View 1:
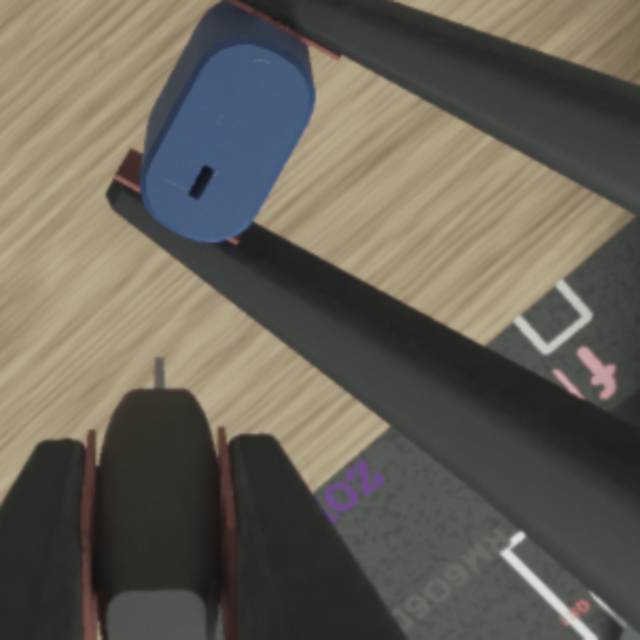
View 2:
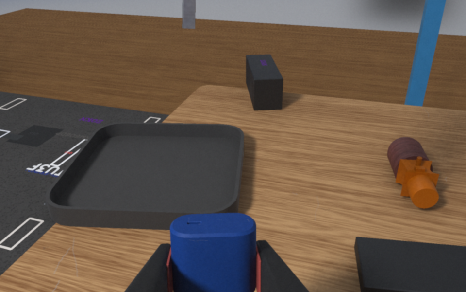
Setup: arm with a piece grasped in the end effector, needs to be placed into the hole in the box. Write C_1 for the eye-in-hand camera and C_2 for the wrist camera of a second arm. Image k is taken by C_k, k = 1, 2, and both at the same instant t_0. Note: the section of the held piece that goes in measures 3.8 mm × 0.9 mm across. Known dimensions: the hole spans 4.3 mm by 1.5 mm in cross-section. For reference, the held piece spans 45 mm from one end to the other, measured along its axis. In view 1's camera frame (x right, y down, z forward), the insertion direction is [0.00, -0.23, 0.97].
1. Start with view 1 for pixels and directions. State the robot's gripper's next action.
Swing the piece's tail end 3 degrees to the far side, pivoting on its tip. Twist it 28 degrees clockwise, as seen from its tail end. Move the piece 3 mm right and 2 mm to the far side. Then guide it straight in.
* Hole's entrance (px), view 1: (201, 181)
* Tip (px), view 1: (159, 375)
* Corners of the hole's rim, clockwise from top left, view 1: (204, 164), (214, 169), (198, 199), (187, 194)
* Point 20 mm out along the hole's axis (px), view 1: (198, 240)
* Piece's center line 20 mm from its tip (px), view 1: (158, 473)
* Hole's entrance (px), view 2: (194, 222)
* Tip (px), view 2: (188, 28)
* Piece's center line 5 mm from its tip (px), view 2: (188, 10)
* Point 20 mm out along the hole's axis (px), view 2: (192, 162)
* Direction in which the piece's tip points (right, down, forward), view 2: [-0.04, 0.96, 0.27]
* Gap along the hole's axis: 59 mm
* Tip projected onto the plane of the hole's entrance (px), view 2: (195, 218)
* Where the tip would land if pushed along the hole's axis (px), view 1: (177, 168)
